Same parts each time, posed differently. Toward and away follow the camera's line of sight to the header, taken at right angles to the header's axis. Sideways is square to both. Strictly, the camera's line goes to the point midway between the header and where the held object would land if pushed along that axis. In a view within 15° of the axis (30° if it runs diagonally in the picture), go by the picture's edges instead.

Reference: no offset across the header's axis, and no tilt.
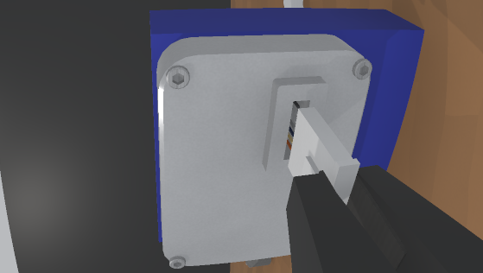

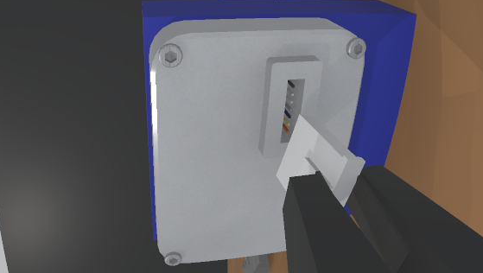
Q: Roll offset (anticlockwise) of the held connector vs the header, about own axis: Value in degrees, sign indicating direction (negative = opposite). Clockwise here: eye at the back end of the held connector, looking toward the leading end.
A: -15

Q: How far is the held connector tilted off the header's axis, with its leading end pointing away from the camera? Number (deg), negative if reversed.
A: +2

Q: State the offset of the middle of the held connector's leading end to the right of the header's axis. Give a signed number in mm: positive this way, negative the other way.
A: -5.5
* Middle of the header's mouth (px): (292, 112)

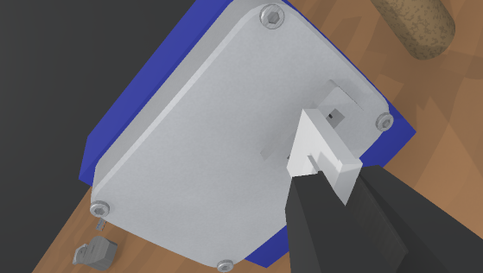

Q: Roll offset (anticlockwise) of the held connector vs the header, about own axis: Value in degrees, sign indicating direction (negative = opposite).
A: +33

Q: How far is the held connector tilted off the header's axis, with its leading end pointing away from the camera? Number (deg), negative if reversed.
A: +2

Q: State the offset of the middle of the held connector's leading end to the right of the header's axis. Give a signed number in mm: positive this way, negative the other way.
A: -3.8
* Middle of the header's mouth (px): (316, 137)

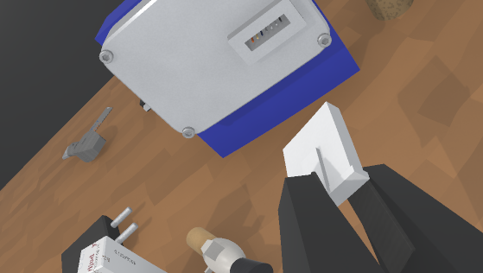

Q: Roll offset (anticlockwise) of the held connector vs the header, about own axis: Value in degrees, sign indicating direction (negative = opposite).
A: +21

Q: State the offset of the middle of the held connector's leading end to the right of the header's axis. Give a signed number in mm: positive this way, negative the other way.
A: +2.2
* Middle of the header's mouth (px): (267, 33)
